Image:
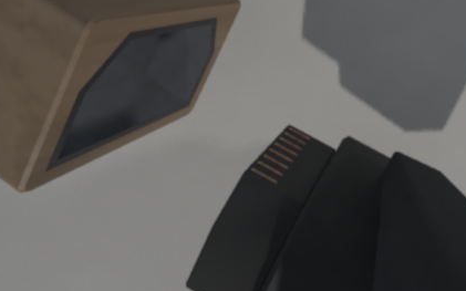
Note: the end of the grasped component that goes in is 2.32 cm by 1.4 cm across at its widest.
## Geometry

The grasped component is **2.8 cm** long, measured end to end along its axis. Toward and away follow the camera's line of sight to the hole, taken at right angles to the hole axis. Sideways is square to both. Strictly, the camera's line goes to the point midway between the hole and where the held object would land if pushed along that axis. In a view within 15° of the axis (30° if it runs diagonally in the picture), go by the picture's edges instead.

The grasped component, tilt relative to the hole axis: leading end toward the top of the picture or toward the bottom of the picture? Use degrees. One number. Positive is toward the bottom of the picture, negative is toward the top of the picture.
+4
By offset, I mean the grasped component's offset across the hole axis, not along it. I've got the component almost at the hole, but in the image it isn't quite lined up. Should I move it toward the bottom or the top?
top
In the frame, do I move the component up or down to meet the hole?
up
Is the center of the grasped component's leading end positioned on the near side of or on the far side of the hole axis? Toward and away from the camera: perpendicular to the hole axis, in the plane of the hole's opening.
Far side
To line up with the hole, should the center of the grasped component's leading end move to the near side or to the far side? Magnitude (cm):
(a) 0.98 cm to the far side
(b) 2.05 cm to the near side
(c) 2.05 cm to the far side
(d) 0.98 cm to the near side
d
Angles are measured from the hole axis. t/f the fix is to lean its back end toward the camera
true
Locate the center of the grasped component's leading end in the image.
(248, 187)
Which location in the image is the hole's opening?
(154, 79)
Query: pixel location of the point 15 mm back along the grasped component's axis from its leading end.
(345, 242)
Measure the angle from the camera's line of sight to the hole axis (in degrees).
64 deg
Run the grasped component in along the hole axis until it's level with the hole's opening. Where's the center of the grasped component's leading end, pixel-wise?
(156, 126)
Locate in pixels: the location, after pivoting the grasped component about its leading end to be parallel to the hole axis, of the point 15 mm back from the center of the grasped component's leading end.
(342, 249)
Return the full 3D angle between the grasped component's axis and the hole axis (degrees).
5 deg
